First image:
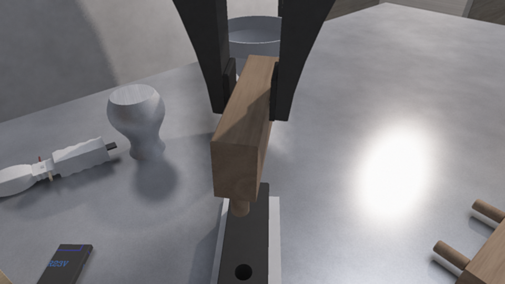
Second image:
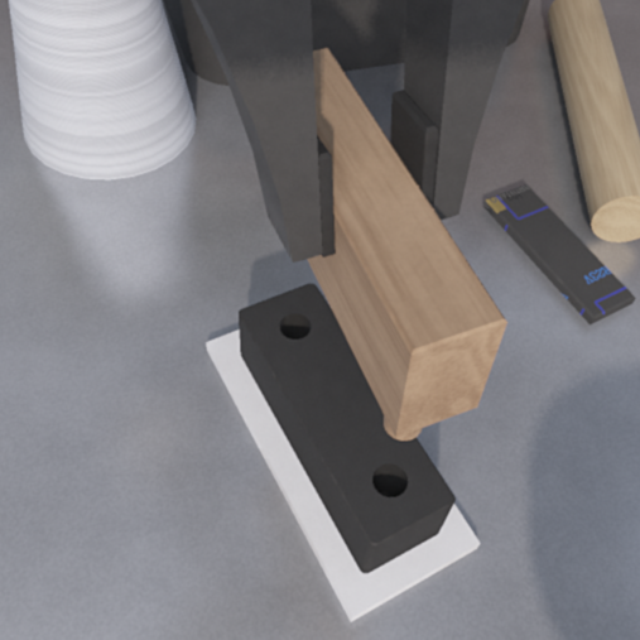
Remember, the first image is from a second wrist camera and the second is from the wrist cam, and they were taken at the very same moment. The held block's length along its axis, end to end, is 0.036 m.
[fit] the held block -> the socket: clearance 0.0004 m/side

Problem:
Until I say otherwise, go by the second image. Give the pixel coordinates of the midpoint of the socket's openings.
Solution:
(339, 398)
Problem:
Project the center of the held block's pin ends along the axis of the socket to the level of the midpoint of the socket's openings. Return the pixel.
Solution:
(338, 415)
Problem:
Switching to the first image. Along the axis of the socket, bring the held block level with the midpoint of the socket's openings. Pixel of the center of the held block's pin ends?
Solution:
(252, 223)
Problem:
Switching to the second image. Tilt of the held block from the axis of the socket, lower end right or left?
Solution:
Right
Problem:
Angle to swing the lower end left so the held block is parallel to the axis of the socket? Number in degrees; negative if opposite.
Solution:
3
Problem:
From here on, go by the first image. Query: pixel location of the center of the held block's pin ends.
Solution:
(250, 169)
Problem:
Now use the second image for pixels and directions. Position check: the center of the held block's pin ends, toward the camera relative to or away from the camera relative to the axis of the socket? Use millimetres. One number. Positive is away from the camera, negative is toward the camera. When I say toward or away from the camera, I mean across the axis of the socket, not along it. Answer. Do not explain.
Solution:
-4.1
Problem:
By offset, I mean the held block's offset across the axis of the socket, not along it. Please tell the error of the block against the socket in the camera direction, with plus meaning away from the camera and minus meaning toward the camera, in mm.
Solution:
-4.1 mm
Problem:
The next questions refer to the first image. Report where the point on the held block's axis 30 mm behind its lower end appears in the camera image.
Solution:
(252, 105)
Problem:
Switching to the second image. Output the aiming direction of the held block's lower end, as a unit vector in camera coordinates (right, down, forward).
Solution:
[-0.05, 0.60, 0.80]
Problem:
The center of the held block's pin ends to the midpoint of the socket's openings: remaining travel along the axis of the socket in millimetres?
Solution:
33.3 mm
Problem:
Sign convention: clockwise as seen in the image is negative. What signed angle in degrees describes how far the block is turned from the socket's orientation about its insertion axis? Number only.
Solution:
-7
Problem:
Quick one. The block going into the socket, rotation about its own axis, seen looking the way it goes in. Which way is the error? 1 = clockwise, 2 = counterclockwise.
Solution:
1
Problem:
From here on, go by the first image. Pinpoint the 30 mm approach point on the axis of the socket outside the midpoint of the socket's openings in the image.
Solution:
(244, 181)
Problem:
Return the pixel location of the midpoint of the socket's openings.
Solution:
(246, 229)
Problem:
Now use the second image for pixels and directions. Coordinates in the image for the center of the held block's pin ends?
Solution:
(352, 324)
